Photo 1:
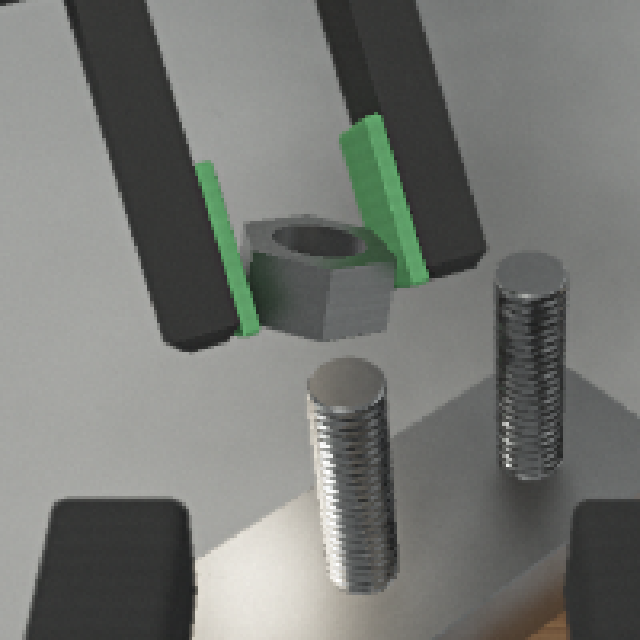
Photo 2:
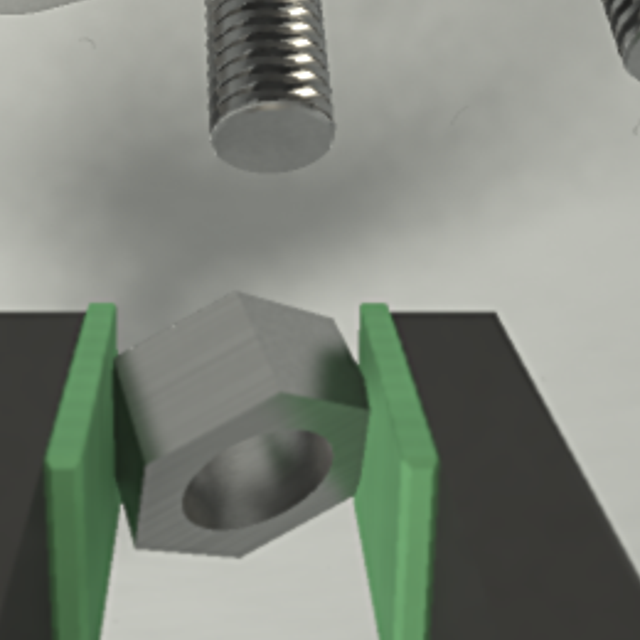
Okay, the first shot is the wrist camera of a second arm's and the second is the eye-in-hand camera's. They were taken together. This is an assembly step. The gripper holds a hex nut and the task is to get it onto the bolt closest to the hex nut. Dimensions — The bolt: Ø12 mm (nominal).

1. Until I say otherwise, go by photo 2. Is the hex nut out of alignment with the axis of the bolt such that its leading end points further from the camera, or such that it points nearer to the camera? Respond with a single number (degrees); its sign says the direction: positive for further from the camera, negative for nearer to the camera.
15

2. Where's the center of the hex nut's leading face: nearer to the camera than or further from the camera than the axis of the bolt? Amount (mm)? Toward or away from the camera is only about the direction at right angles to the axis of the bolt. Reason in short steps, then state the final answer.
Photo 2: leading end at (218, 377), bolt at (273, 142)
Photo 1: leading end at (310, 311), bolt at (346, 382)
Let g be the gap along the axis, d the offset away from photo 2's camera, and s the offset to the right in photo 2
s ≈ -5.9 mm
In photo 2 it looks 19.7 mm out along the axis: 0.84 g + 0.54 d + 0.02 s = 19.7
In photo 1 it looks 9.9 mm out along the axis: 0.73 g - 0.65 d + 0.21 s = 9.9
Solving: g = 20.1 mm, d = 5.4 mm
Answer: further, 5.4 mm

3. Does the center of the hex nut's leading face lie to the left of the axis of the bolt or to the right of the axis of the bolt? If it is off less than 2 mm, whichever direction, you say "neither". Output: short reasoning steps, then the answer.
Leading end at (218, 377), bolt at (273, 142)
Gap along the axis ≈ 20.1 mm
Pushed straight on, it lands at (212, 176)
Its miss has a component of 62.6 px to the left
Scale that way ≈ 10.55 px/mm
Offset = 62.6 / 10.55 = 5.9 mm
Answer: left

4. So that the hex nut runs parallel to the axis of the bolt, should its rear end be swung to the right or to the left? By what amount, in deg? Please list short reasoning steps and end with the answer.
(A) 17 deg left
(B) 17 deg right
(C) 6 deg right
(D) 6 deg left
Leading end at (218, 377)
10 mm back along its center line: (257, 479)
If it were straight, that would be at (221, 499)
The difference has a component of 37.4 px to the right
At about 12.62 px/mm, that's 37.4 / 12.62 = 3.0 mm
Its rear end leans asin(3.0 / 10) = 17° that way, so its leading end points to the left
Answer: A

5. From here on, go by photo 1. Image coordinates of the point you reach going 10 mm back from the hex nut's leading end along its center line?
(319, 242)

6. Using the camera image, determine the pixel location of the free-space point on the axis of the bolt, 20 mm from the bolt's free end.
(336, 276)

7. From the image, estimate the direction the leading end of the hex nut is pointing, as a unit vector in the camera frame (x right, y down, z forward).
[-0.13, 0.94, 0.31]

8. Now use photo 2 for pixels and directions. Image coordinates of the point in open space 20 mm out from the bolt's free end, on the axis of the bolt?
(287, 349)

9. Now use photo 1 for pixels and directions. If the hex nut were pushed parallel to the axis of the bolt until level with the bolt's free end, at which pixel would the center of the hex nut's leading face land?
(321, 418)

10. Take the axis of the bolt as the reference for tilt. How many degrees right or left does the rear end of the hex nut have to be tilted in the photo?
12° left.

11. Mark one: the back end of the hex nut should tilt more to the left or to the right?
left

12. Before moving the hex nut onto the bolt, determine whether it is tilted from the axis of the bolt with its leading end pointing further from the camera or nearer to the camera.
nearer

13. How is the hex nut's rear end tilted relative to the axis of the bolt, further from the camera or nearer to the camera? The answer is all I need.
further
